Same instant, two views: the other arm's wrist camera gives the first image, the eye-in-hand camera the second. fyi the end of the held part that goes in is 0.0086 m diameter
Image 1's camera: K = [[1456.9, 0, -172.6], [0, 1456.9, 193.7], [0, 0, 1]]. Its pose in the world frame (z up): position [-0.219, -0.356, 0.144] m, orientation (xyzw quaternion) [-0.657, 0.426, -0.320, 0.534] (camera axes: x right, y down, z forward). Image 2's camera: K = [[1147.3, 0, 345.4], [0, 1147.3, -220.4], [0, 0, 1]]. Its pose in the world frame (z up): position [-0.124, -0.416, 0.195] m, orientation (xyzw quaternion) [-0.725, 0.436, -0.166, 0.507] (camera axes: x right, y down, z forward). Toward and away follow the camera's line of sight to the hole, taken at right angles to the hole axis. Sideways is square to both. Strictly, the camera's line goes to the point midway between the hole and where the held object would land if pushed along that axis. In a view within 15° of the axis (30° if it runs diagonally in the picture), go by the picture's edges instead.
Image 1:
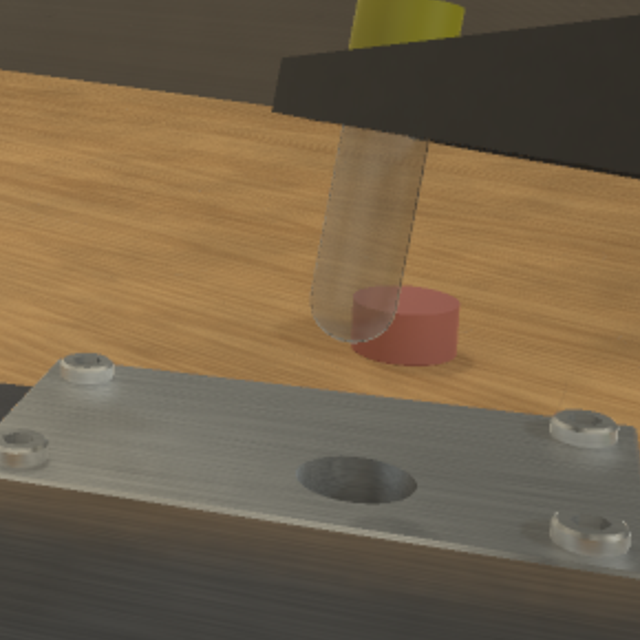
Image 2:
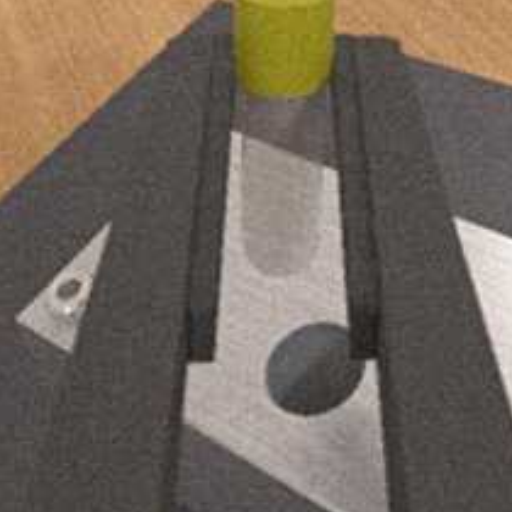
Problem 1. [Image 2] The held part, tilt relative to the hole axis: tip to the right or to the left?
Left
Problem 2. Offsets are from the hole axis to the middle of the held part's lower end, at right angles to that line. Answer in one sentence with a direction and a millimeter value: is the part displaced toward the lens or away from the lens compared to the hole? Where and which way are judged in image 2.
It is displaced 2.1 mm away from the lens.
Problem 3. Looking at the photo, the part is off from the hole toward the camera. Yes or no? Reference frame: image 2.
No
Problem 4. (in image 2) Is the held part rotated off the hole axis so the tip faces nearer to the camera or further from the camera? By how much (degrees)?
Nearer, 4°
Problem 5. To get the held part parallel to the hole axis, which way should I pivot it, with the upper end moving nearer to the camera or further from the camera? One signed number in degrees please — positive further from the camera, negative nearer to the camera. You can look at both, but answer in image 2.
-4
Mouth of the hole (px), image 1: (355,479)
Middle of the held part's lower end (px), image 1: (345,341)
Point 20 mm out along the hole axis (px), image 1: (364,297)
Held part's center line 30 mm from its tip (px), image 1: (400,56)
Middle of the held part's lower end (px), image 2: (280,266)
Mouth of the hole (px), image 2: (314,367)
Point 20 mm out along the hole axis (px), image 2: (275,245)
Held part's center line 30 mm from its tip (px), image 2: (284,29)
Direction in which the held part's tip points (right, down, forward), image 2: [-0.03, 0.95, 0.31]
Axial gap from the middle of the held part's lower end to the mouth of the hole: 14.7 mm
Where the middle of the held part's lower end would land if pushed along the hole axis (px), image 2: (308,353)
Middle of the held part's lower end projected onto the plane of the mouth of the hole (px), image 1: (339,472)
